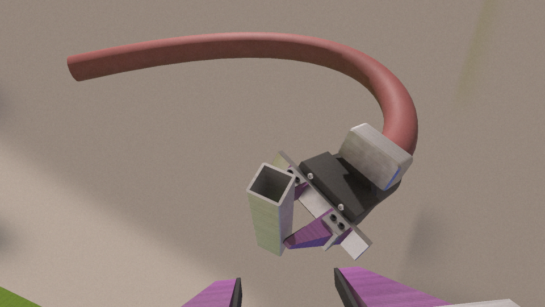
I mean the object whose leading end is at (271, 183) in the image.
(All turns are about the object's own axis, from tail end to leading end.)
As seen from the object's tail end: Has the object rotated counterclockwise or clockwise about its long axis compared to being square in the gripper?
Clockwise

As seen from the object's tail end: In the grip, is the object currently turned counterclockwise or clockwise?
Clockwise

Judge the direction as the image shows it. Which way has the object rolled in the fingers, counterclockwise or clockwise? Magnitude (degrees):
Counterclockwise, 23.3 degrees
